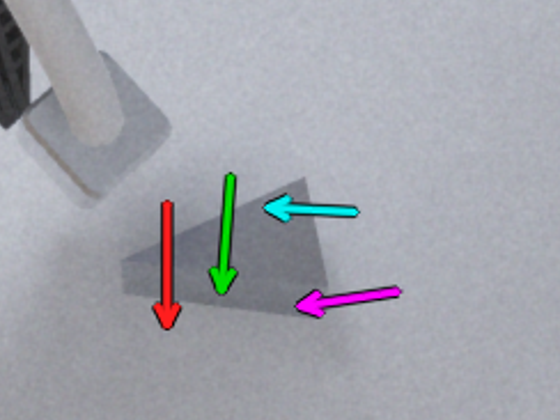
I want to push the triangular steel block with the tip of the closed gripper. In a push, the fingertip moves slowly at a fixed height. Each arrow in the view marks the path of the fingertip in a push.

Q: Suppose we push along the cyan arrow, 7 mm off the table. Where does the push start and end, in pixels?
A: From (354, 211) to (268, 207)

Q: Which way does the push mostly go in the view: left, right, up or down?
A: left

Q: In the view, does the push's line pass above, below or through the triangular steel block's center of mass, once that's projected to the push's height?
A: Above it

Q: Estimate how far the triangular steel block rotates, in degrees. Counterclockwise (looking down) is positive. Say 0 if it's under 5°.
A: 41
